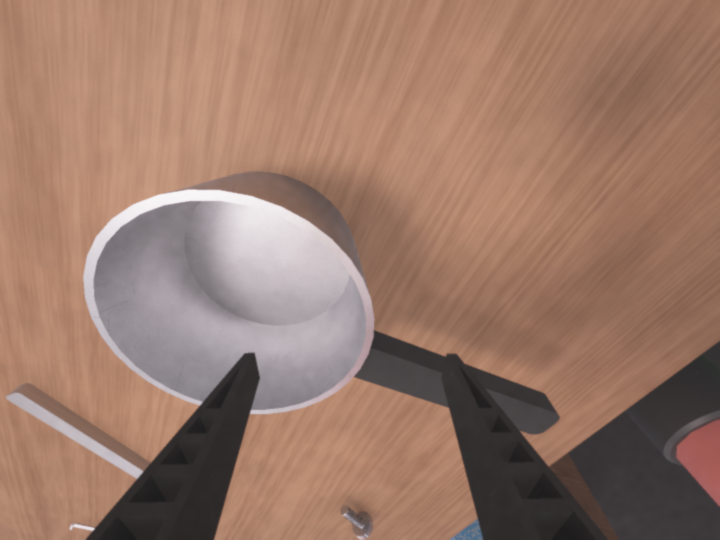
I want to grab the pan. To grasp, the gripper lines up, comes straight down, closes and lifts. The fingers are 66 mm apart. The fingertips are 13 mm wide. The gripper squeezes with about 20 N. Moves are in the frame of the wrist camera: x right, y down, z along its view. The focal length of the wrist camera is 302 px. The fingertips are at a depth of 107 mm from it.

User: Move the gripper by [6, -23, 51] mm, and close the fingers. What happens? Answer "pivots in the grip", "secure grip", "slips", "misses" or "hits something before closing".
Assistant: secure grip

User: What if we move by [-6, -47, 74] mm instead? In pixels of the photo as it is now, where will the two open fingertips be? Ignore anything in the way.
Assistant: [289, 248] and [398, 249]

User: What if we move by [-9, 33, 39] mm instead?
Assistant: [267, 408] and [404, 408]

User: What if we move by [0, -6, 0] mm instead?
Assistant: [257, 347] and [443, 348]

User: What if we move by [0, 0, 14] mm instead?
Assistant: [269, 354] and [434, 354]
